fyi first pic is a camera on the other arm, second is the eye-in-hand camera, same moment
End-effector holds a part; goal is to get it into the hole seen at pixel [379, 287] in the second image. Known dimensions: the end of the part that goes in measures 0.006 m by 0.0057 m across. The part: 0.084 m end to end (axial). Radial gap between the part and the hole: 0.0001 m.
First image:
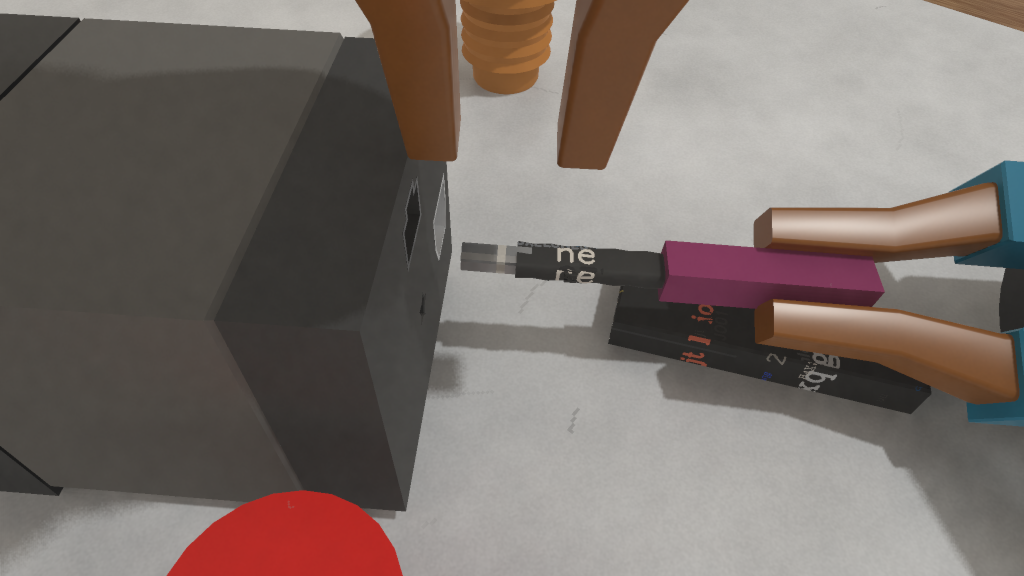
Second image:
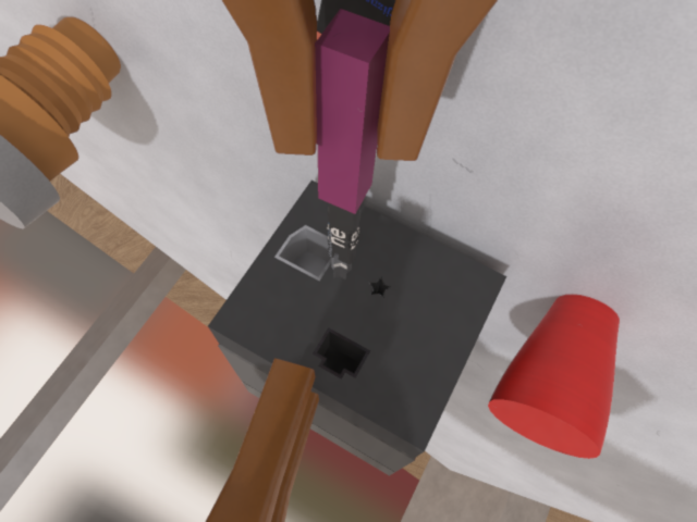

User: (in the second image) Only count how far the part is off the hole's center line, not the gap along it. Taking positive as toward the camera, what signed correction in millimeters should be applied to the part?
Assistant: +0.6 mm
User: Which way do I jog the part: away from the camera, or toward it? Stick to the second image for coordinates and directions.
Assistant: toward
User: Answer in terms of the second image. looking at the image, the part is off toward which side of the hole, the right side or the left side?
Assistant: the left side
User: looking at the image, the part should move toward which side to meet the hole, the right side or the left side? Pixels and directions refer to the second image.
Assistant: the right side
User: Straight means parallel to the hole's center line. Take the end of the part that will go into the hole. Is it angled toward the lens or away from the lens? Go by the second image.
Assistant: Toward the lens
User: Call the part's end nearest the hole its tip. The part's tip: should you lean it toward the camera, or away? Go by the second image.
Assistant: away
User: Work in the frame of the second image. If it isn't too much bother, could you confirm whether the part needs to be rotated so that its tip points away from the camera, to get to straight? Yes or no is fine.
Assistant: Yes
